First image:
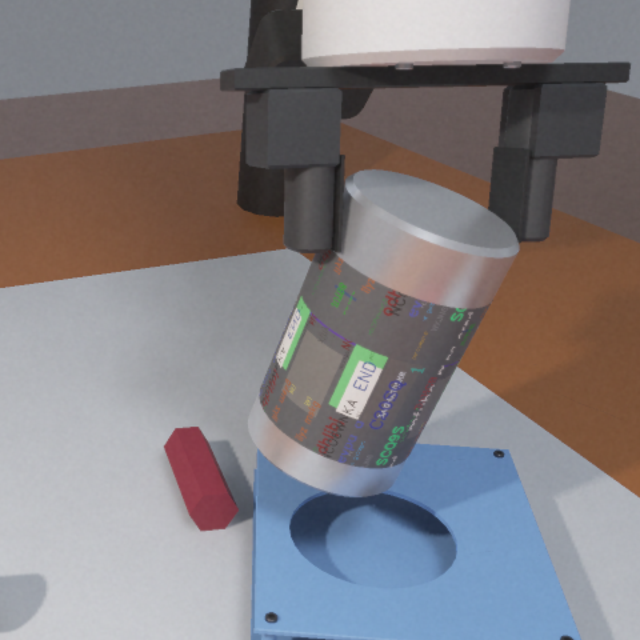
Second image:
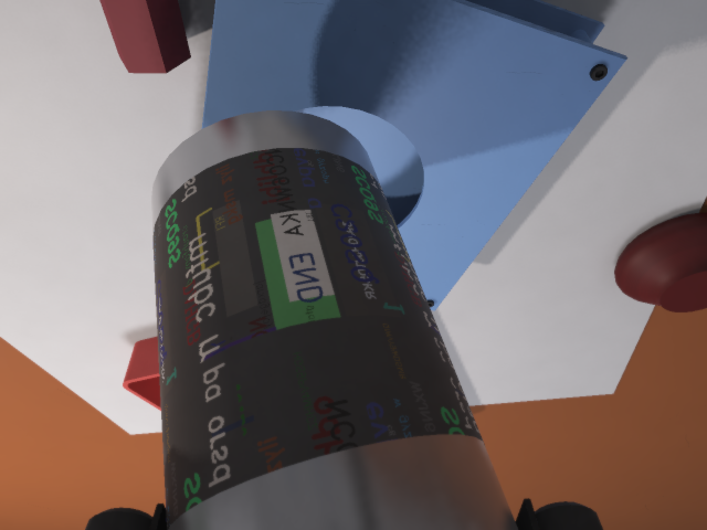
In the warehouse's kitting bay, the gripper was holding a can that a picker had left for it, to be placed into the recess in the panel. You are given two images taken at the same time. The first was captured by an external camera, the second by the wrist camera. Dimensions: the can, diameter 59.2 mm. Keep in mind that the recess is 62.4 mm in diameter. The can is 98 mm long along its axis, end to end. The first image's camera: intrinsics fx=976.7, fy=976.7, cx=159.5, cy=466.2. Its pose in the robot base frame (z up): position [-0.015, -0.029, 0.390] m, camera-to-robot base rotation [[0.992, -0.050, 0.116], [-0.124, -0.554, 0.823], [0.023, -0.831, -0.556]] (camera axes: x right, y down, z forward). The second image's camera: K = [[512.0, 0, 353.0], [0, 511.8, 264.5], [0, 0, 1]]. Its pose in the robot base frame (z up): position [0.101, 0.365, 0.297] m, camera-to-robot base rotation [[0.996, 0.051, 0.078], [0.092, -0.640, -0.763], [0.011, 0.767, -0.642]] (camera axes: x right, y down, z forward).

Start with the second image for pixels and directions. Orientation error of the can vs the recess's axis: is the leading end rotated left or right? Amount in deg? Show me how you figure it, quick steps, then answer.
Leading end at (267,196)
50 mm back along its center line: (304,361)
If it were straight, that would be at (244,358)
The difference has a component of 59.6 px right
At about 4.72 px/mm, that's 59.6 / 4.72 = 12.6 mm
Its back end leans asin(12.6 / 50) = 15° that way, so its leading end points left
Final answer: Left, 15°
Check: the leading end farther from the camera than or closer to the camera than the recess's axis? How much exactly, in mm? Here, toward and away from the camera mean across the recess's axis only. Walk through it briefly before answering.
The second image: leading end at (267,196), recess at (331,187)
The first image: leading end at (320,449), recess at (372,534)
Let g be the gap along the axis, d the offset away from the second image's camera, and s the offset to the right in the second image
s ≈ -18.8 mm
In the second image it looks 3.0 mm out along the axis: 0.66 g + 0.75 d + 0.06 s = 3.0
In the first image it looks 27.5 mm out along the axis: 0.81 g - 0.55 d + 0.21 s = 27.5
Solving: g = 26.6 mm, d = -17.9 mm
Final answer: Closer, 17.9 mm
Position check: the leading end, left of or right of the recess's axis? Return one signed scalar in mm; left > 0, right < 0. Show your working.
Leading end at (267,196), recess at (331,187)
Gap along the axis ≈ 26.7 mm
Pushed straight in, it lands at (276,137)
Its miss has a component of 59.1 px left
Scale that way ≈ 3.13 px/mm
Offset = 59.1 / 3.13 = 18.9 mm
Final answer: +18.9
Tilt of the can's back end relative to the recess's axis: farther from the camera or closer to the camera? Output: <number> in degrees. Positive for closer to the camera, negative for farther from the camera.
-3
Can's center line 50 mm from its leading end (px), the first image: (374,335)
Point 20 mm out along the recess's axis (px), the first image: (380,490)
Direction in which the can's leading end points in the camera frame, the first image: [-0.28, 0.78, 0.56]
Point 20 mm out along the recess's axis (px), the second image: (330,230)
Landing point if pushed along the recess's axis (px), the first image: (312,507)
